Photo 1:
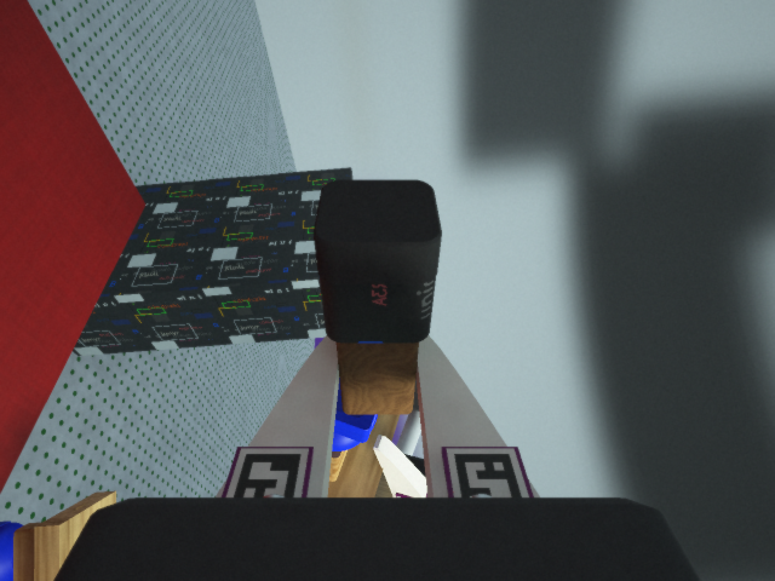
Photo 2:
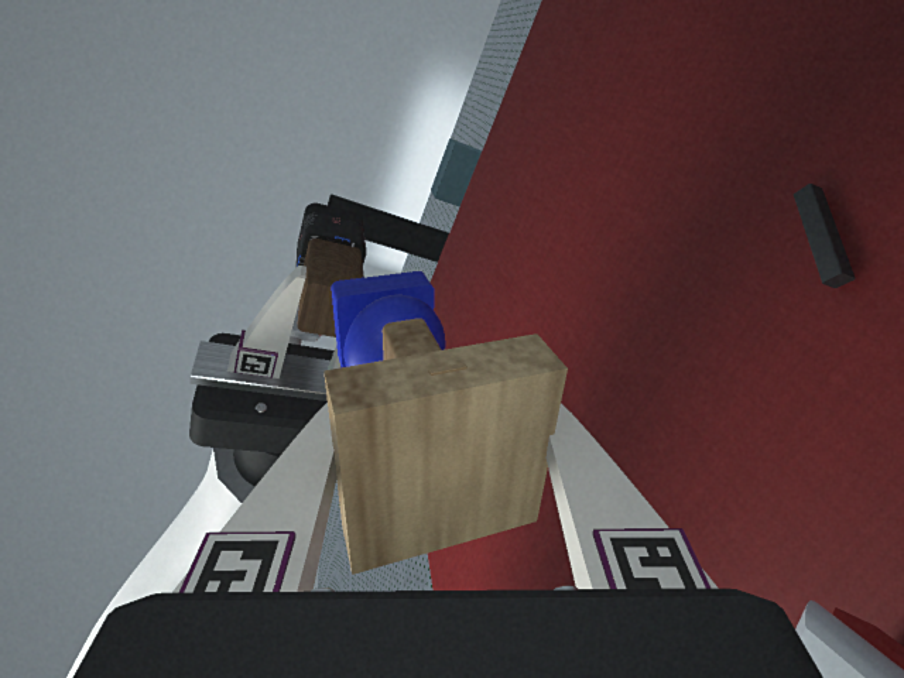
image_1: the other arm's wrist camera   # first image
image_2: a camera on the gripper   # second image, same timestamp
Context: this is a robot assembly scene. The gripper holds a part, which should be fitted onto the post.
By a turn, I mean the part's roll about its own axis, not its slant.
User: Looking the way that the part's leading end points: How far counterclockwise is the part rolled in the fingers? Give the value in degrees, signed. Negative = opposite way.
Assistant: -2.3
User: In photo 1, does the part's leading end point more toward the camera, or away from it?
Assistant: Toward
